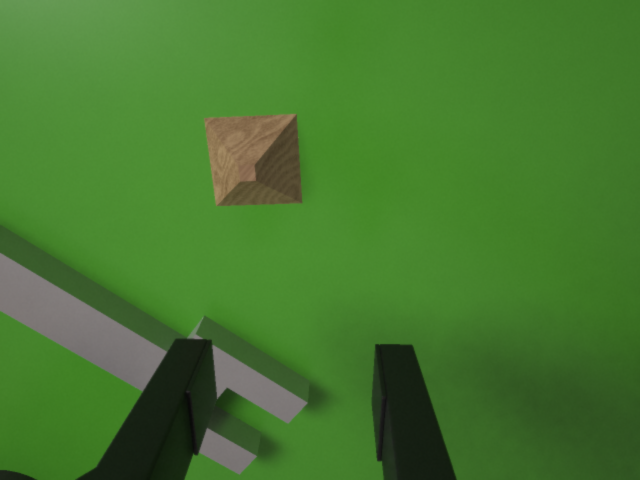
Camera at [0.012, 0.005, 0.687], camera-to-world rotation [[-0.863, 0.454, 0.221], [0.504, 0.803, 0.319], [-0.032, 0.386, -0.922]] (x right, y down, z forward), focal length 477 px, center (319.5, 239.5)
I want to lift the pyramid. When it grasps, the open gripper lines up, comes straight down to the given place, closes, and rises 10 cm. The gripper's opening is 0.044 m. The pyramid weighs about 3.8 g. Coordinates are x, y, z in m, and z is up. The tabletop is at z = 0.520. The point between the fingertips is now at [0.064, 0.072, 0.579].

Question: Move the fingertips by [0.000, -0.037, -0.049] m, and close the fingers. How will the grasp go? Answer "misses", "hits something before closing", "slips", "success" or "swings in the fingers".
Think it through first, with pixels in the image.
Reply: Open fingertips: [187, 203] and [313, 205]
Their height above the table: 0.010 m
Way in: clear.
The fingers overlap it by 0.006 m from their tips.
They meet a corner or a slope.
That's too steep for friction to hold.
Answer: slips
